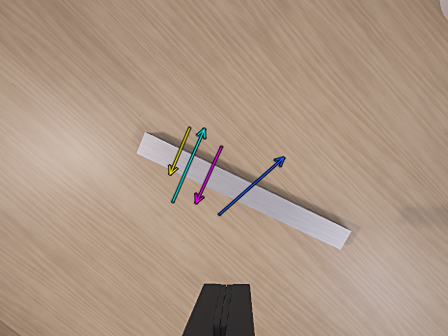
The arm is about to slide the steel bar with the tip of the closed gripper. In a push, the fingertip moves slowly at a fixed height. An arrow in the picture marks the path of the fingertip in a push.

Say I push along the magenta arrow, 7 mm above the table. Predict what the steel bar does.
It slides, and turns counterclockwise by about 25° (seen from above).
